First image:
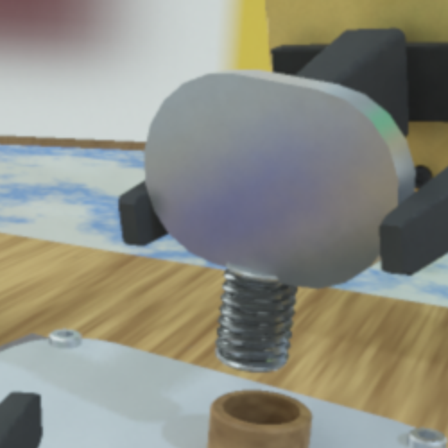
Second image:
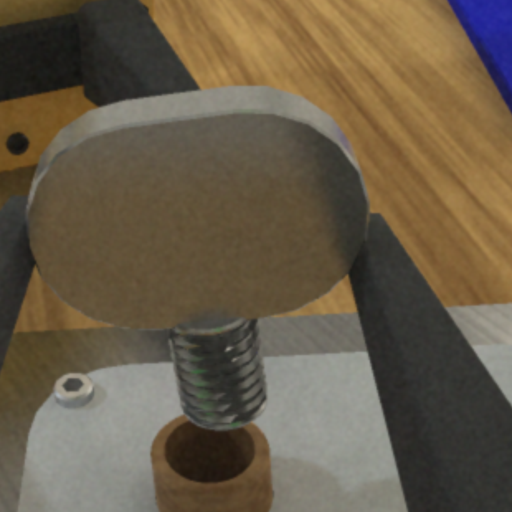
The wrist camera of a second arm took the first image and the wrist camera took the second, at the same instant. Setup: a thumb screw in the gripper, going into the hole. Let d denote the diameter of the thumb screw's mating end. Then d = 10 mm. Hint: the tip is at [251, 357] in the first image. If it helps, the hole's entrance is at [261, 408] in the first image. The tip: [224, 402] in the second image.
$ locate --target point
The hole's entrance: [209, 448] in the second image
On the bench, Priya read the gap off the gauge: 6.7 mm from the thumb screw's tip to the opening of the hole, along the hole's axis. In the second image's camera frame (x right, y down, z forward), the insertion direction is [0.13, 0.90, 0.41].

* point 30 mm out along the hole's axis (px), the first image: [281, 187]
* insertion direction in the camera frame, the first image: [-0.06, 0.95, 0.29]
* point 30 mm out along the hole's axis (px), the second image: [188, 227]
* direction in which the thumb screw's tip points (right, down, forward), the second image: [0.18, 0.91, 0.37]
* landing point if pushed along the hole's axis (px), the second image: [228, 447]
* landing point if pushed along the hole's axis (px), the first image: [247, 404]
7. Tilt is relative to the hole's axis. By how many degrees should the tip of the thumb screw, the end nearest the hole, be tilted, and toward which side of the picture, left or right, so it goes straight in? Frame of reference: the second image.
3° to the left
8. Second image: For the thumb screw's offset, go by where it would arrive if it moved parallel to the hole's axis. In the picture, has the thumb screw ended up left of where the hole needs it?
No
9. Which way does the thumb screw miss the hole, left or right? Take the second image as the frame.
right
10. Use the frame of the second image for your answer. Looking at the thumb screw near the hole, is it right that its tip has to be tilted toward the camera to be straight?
No
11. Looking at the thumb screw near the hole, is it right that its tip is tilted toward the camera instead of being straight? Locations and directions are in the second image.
Yes
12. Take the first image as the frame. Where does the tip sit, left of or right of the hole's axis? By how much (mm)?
2.0 mm left
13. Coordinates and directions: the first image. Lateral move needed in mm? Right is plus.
2.0 mm
